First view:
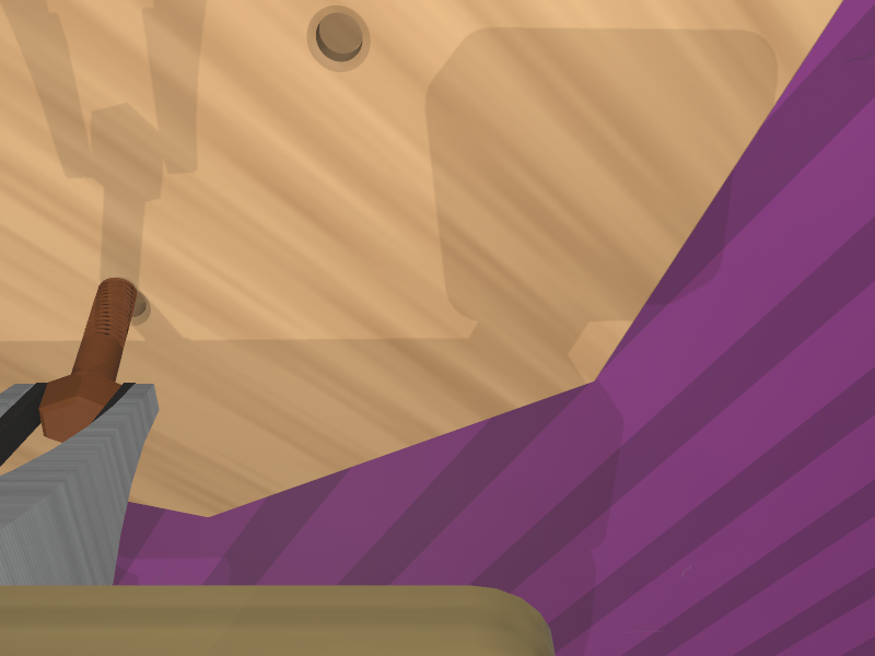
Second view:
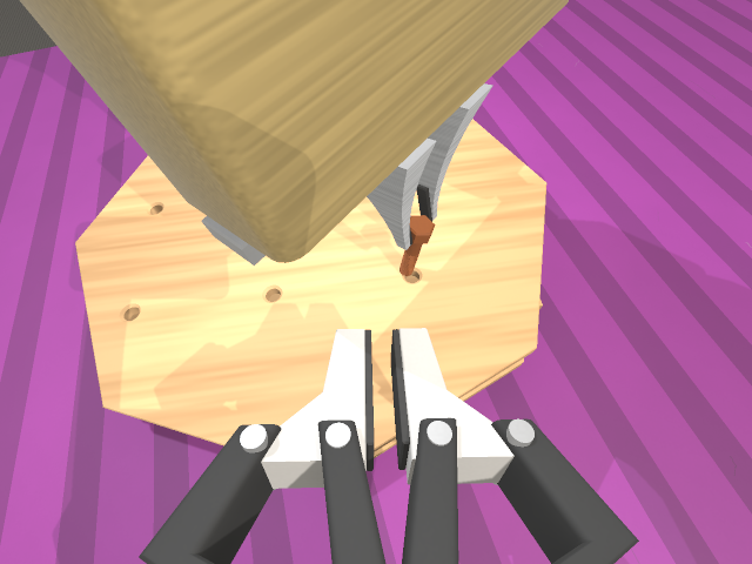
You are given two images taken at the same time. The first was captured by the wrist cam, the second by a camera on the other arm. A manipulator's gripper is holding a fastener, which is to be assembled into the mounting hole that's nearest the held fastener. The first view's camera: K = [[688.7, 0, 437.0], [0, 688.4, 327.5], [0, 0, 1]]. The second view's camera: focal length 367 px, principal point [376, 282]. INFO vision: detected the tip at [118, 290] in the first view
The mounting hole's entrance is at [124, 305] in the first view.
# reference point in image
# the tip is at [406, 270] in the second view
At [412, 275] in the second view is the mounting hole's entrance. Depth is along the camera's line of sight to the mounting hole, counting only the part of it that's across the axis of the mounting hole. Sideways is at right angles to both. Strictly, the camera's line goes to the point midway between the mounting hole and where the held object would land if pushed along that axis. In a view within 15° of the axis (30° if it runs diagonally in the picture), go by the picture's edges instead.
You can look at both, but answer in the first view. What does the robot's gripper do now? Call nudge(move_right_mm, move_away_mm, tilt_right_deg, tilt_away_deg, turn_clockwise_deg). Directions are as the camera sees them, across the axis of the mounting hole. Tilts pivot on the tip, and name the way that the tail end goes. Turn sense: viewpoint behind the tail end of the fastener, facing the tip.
nudge(2.0, 2.6, -9, 0, 0)
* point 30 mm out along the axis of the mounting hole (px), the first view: [49, 431]
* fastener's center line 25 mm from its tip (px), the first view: [86, 402]
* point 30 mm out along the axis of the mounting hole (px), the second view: [415, 230]
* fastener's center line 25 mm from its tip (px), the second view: [418, 232]
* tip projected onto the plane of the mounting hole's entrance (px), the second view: [405, 271]
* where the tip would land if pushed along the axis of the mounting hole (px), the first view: [119, 289]
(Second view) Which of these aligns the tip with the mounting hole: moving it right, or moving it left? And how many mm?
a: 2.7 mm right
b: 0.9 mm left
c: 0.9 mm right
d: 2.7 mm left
a
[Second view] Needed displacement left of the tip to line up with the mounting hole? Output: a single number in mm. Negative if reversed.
-2.7
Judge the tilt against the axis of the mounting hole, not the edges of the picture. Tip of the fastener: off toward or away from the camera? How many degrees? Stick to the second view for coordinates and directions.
Toward, 3°
